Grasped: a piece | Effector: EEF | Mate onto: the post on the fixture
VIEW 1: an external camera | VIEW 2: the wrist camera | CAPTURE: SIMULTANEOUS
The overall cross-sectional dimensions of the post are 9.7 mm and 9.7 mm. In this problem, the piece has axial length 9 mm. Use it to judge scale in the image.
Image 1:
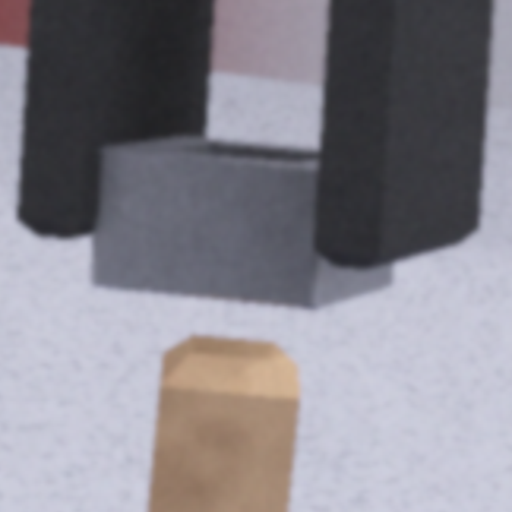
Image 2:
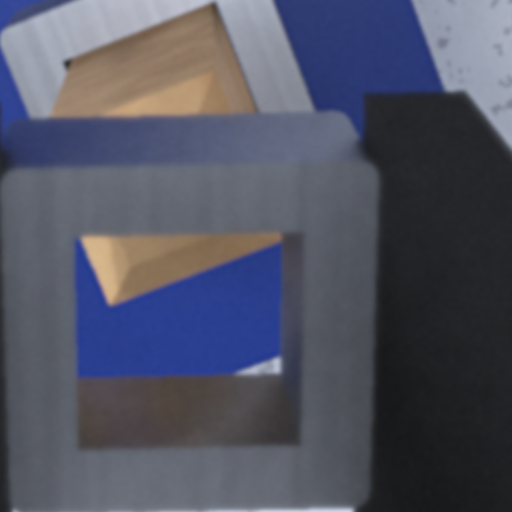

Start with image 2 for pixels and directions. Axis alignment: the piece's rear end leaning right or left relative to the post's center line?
right
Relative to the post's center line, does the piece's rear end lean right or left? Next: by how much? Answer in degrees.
4.0° right
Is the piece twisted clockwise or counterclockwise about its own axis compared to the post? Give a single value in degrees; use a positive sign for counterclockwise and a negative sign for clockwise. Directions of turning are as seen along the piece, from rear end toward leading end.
-21.1
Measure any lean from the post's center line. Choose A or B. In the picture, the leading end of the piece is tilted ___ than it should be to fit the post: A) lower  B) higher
B
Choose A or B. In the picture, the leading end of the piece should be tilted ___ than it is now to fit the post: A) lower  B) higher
A
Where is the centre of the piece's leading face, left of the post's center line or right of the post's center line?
right
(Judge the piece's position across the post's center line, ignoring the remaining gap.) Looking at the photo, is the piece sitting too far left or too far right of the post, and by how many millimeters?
Too far right, 0.9 mm
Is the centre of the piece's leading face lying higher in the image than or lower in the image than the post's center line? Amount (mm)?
3.4 mm lower
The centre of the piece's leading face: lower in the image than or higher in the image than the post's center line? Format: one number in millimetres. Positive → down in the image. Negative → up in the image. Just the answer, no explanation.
+3.4
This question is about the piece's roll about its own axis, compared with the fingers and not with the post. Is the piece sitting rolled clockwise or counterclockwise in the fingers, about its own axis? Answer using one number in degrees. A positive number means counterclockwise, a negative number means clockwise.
0.0
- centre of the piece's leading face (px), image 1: (244, 287)
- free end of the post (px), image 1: (233, 347)
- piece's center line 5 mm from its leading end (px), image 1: (248, 216)
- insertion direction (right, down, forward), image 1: [-0.10, 0.99, 0.09]
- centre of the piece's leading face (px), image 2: (177, 278)
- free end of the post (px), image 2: (160, 197)
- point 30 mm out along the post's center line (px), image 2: (146, 359)
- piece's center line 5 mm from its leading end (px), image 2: (183, 311)
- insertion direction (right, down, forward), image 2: [0.07, -0.26, 0.96]
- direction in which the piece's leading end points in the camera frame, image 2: [0.00, -0.33, 0.94]
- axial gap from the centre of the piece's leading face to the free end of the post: 3.5 mm
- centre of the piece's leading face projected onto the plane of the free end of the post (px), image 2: (178, 262)
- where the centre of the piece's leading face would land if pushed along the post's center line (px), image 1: (239, 336)
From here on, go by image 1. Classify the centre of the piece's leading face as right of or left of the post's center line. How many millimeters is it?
0.3 mm right
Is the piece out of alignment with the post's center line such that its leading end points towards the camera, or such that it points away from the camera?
towards
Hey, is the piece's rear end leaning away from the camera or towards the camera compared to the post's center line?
away
